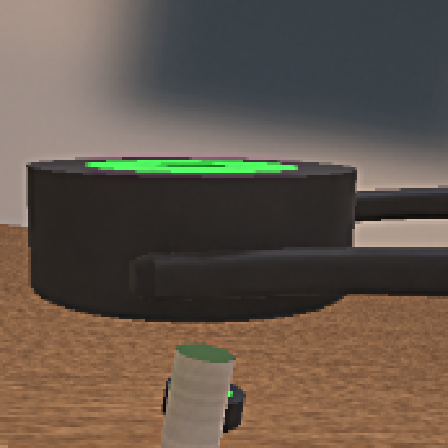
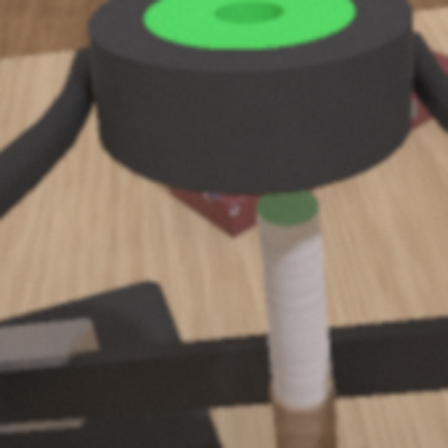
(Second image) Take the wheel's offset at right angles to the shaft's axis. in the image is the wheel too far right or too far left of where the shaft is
too far left

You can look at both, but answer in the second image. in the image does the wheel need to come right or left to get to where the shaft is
right

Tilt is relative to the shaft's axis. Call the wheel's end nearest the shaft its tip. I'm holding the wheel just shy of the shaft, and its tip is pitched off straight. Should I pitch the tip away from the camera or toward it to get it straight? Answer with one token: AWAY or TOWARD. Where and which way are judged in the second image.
AWAY

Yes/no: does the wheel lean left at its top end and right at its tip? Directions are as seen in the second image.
no

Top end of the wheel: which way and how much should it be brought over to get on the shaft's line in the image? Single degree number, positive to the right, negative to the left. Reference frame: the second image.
-3°

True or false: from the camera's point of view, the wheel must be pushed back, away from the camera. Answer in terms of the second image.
False
